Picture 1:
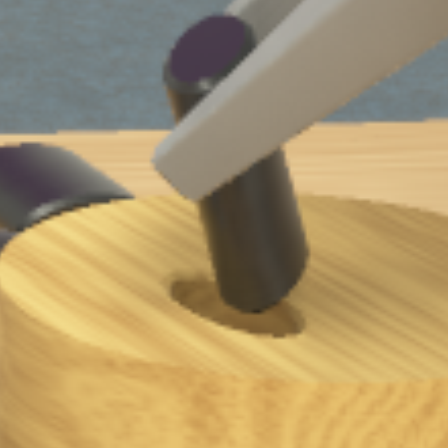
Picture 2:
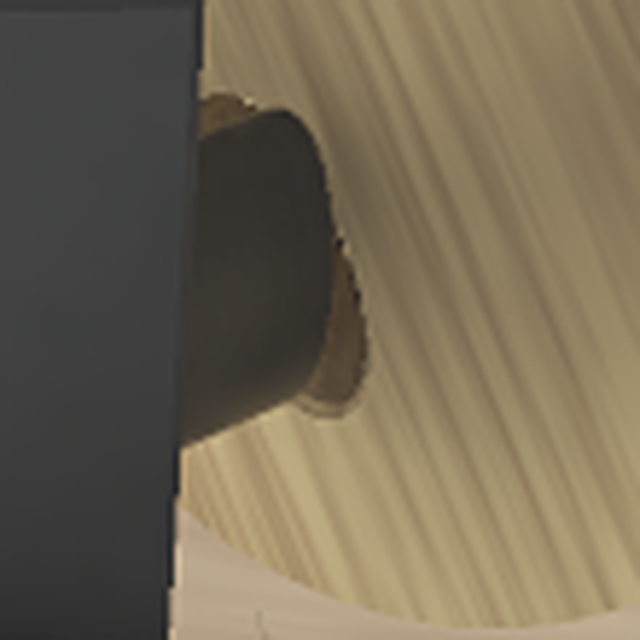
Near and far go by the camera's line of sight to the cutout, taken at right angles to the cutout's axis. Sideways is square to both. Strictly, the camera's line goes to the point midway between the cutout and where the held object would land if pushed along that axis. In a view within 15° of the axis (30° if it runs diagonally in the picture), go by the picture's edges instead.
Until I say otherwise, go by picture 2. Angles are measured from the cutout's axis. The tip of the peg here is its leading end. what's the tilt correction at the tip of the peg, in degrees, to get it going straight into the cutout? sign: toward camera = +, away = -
-16°
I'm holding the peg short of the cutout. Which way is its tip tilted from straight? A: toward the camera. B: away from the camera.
A
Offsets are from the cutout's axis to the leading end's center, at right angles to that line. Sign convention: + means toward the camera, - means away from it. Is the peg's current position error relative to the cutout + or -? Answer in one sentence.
The error is +.
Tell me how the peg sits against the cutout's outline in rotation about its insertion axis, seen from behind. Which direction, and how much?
Clockwise, 37 degrees
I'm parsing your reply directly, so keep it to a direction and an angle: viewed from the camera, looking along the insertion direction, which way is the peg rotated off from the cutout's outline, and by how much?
clockwise 37°
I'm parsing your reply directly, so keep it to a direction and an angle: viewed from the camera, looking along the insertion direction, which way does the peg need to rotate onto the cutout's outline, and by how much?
counterclockwise 37°
